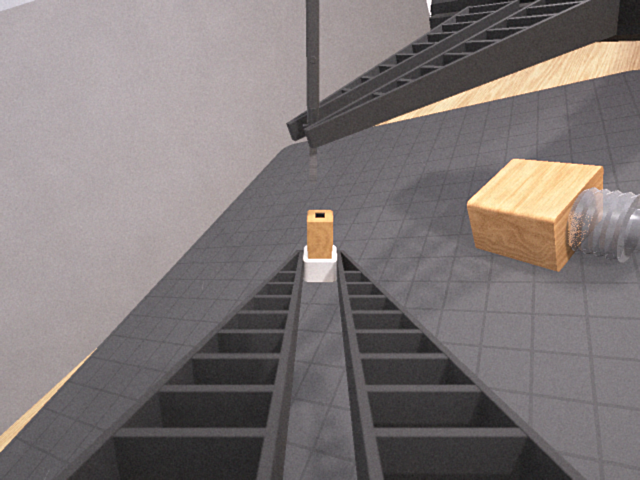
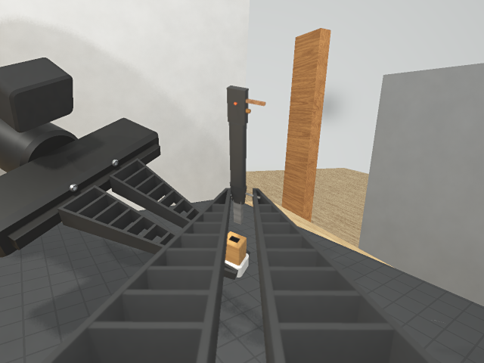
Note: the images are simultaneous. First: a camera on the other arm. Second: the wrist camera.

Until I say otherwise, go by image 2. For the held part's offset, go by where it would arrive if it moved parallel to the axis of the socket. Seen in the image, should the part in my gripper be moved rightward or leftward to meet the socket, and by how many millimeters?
Leftward, 2.2 mm

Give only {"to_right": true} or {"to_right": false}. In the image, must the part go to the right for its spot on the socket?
{"to_right": false}

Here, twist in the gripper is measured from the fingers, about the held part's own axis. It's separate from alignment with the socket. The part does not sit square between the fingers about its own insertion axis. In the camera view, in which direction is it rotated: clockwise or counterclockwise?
Clockwise

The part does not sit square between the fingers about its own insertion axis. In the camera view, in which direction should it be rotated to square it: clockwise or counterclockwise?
Counterclockwise

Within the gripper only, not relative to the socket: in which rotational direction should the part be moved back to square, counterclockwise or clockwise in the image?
Counterclockwise

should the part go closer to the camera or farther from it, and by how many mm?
closer to the camera, 1.4 mm
